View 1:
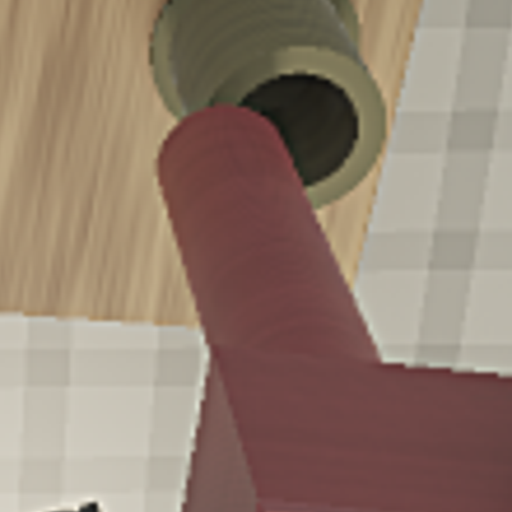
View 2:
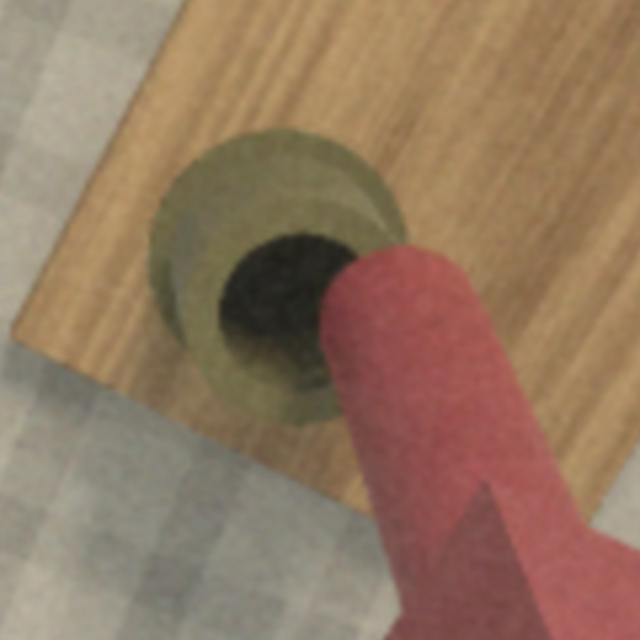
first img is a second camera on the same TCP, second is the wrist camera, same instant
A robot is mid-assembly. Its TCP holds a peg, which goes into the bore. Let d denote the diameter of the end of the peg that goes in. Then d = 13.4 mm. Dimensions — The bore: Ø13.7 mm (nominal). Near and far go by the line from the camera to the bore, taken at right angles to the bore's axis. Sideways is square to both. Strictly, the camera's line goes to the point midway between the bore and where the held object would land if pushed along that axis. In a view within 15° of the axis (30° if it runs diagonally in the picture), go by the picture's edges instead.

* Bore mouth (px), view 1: (293, 132)
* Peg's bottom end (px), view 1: (221, 166)
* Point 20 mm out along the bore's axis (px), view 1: (336, 227)
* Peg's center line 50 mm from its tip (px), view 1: (306, 393)
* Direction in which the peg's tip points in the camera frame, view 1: [0.00, -0.37, 0.93]
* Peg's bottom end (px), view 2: (400, 322)
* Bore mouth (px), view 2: (300, 313)
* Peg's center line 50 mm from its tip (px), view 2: (504, 593)
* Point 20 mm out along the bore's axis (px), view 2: (326, 377)
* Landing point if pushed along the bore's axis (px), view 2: (397, 316)
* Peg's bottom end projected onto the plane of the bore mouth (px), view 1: (217, 156)
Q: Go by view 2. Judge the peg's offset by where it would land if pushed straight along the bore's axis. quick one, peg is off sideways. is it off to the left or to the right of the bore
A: to the right
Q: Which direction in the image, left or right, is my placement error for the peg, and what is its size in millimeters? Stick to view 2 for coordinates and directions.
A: Right, 7.1 mm
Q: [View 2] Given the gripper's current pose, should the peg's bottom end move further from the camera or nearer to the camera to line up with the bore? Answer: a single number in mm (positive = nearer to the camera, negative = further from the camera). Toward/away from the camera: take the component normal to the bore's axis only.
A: 3.8
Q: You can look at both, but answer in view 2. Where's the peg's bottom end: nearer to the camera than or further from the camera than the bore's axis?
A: Further
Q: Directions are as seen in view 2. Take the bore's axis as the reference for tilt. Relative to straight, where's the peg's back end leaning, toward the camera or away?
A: It's leaning away from the camera.
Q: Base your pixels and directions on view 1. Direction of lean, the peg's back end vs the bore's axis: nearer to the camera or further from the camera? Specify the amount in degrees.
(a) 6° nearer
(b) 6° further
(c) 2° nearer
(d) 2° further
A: a
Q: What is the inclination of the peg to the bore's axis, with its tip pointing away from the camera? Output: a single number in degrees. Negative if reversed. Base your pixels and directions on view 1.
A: 6
